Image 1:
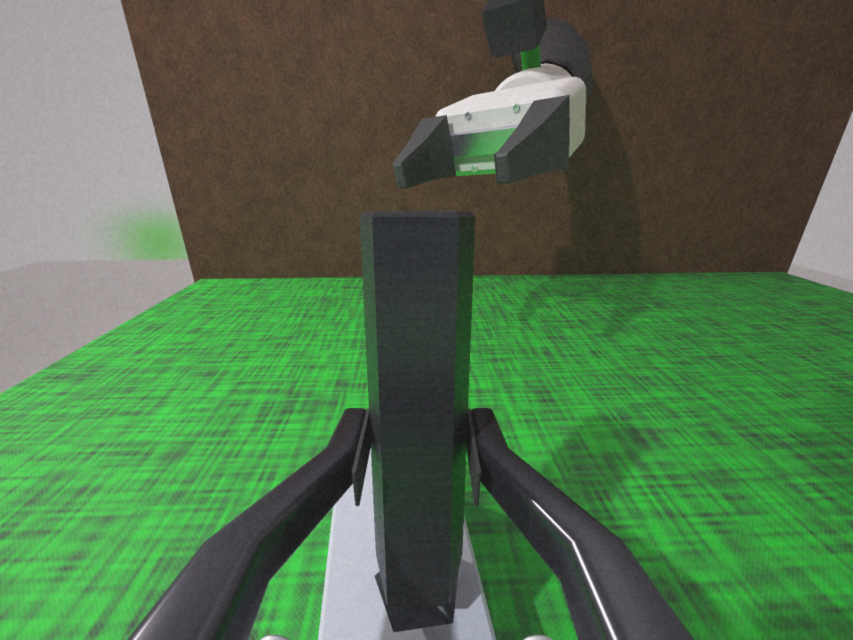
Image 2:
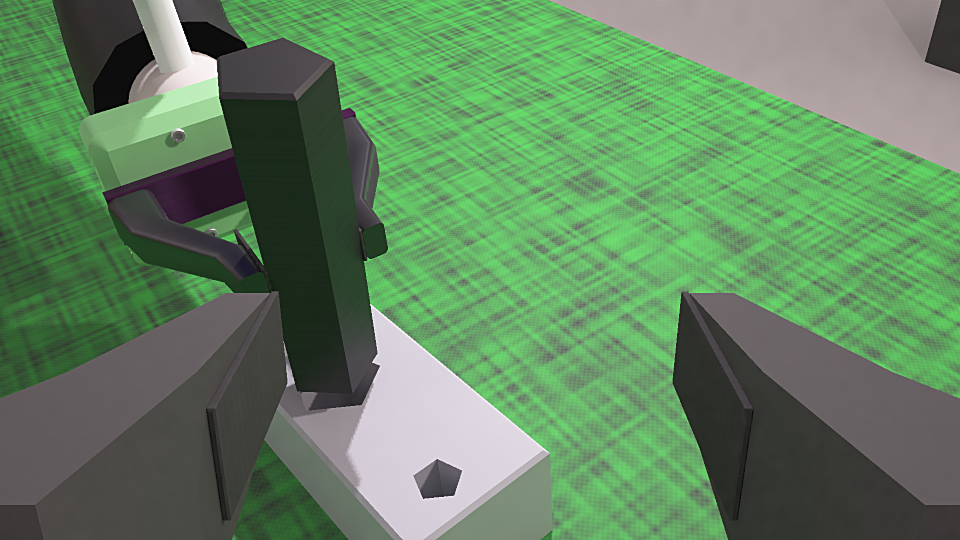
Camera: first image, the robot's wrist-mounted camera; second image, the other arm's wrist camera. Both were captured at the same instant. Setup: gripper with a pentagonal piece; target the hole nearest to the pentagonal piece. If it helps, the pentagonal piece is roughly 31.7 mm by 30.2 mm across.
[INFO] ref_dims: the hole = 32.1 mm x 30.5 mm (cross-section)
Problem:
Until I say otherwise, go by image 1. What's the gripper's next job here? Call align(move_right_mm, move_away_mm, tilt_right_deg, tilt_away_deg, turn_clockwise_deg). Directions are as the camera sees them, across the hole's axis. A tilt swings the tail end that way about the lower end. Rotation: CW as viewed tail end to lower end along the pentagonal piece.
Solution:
align(0.0, -0.1, 0, -7, -8)

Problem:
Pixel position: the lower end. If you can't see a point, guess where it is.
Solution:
(418, 569)

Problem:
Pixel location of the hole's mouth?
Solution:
(418, 584)

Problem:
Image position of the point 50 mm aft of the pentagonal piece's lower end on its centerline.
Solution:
(418, 448)

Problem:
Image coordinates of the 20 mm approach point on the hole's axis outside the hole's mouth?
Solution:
(418, 547)

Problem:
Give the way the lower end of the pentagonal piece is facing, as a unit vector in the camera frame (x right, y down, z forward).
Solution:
[0.00, 0.96, 0.29]

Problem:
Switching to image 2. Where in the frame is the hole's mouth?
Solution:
(336, 380)

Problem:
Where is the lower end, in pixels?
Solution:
(332, 364)

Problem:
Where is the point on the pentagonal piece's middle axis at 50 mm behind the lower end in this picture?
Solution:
(311, 265)

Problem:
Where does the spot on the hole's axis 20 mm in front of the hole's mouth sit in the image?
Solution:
(326, 340)

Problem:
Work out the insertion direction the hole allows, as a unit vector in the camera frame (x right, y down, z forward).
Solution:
[0.07, 0.78, 0.62]

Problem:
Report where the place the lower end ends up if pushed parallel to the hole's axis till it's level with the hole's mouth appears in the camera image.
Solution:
(336, 380)

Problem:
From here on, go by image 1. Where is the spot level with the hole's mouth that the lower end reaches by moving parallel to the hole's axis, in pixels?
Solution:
(419, 584)
